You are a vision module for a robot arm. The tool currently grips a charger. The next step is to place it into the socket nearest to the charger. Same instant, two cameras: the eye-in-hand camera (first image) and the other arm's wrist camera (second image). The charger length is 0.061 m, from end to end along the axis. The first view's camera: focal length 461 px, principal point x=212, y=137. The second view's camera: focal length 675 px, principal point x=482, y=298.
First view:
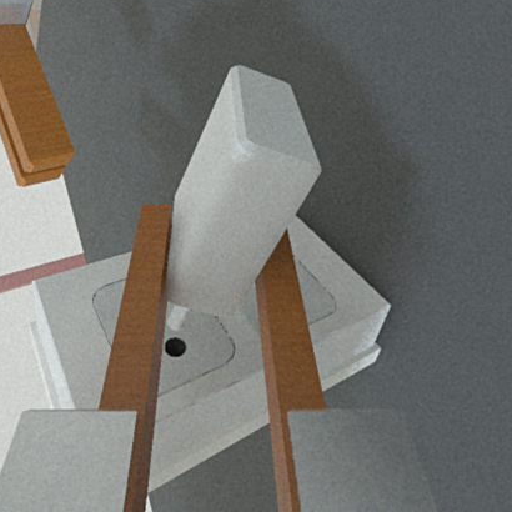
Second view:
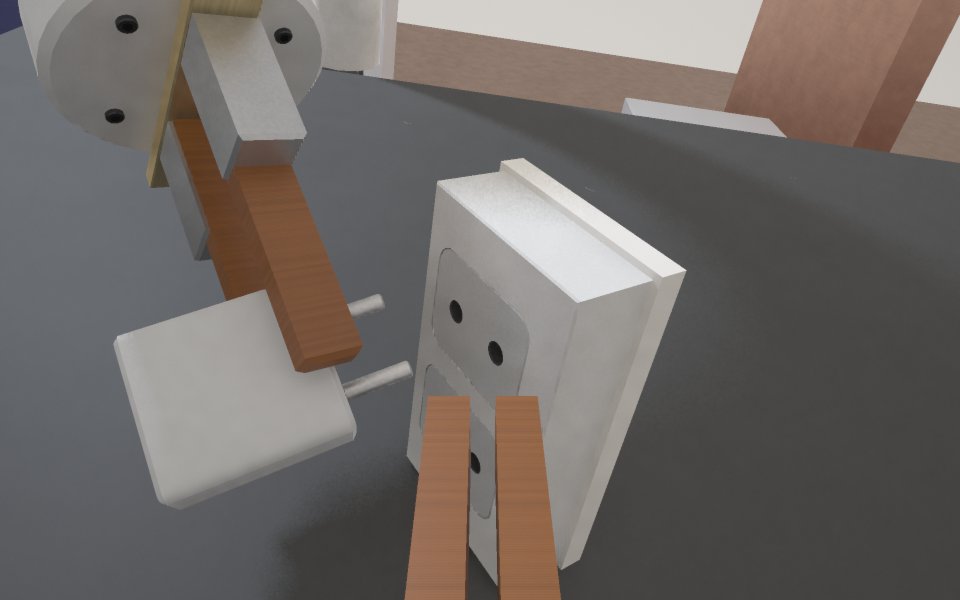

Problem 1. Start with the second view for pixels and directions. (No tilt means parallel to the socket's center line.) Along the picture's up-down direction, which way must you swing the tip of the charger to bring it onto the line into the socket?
Downward
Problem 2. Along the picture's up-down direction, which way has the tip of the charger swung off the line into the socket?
Upward
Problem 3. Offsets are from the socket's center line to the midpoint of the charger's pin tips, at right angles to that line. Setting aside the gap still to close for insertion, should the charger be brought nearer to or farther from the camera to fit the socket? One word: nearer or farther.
nearer
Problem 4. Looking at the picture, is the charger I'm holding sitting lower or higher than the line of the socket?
higher
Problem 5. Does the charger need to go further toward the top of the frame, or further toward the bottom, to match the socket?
Further toward the bottom
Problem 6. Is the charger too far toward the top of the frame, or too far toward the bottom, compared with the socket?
Too far toward the top
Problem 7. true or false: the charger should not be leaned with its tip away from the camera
false
